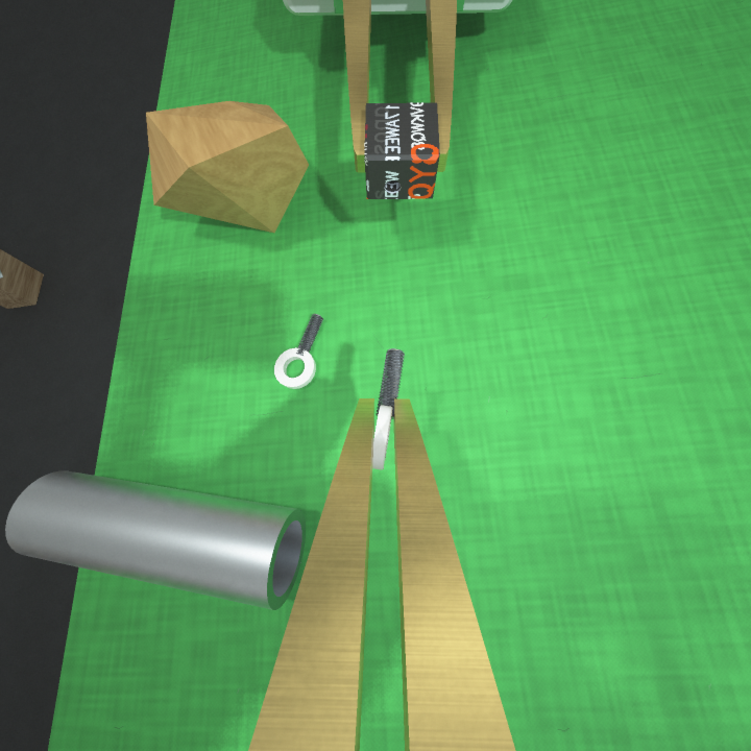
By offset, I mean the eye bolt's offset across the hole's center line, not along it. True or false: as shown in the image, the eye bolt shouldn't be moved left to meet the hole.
False

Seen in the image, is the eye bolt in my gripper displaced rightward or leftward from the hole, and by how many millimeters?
Rightward, 0.9 mm

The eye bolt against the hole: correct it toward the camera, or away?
away

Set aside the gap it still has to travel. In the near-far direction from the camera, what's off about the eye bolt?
It's too near the camera.

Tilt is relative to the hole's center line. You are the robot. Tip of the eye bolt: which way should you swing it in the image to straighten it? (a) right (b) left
b
